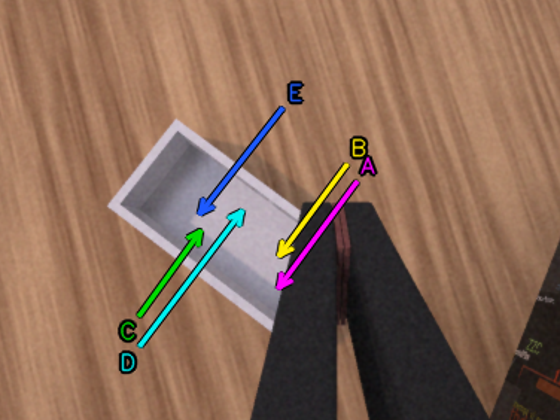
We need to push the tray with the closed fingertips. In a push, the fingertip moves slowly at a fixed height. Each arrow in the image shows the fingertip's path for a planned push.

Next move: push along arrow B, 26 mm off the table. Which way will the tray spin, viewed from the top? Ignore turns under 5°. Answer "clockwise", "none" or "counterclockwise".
clockwise
